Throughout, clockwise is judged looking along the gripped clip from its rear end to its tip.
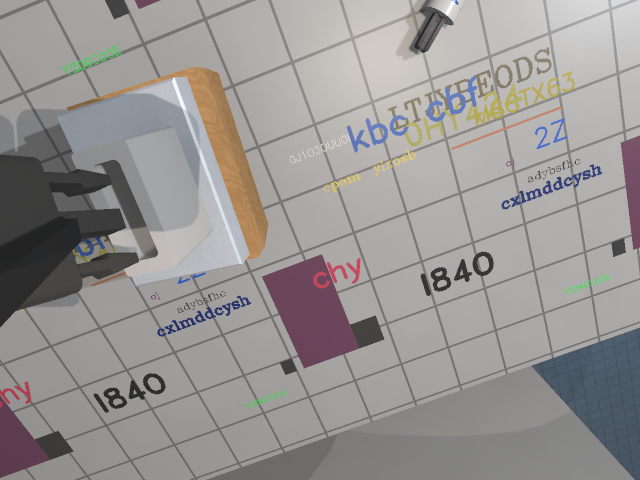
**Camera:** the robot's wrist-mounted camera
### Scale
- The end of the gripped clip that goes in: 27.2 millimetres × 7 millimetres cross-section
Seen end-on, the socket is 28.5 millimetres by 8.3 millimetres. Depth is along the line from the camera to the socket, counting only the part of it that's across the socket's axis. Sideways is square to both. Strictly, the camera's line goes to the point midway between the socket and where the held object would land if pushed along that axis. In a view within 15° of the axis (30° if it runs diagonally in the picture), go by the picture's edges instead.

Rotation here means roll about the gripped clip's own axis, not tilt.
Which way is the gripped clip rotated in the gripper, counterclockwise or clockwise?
Counterclockwise
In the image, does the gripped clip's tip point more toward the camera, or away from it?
Away
